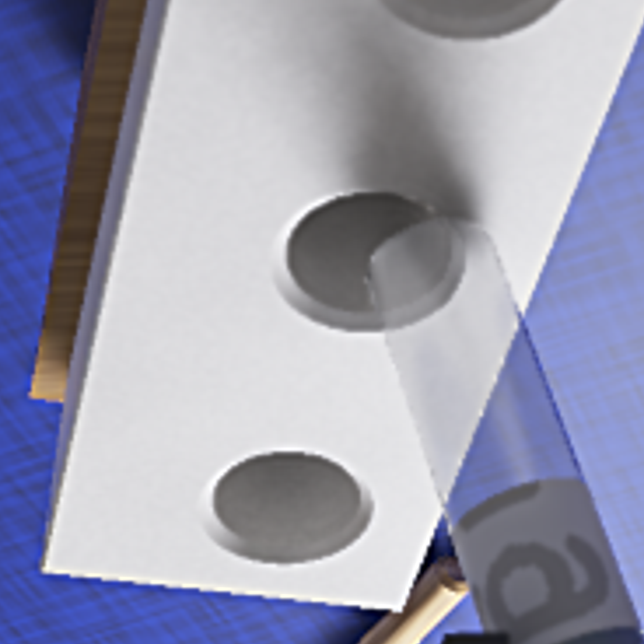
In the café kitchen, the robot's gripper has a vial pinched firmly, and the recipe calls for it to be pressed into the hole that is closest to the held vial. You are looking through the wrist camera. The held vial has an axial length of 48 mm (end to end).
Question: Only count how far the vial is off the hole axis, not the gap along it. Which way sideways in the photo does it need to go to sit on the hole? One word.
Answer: left
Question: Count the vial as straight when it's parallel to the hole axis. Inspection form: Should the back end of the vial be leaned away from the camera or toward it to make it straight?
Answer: The back end should be leaned 15° toward the camera.
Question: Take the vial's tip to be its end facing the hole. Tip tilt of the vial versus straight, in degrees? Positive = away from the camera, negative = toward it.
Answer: -15°
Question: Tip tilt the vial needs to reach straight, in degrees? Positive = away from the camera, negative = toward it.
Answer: +15°
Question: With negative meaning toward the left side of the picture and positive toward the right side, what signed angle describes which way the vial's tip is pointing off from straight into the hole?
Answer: -14°
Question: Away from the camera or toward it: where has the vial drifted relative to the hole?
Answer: Toward it
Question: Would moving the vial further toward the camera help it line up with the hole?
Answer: No
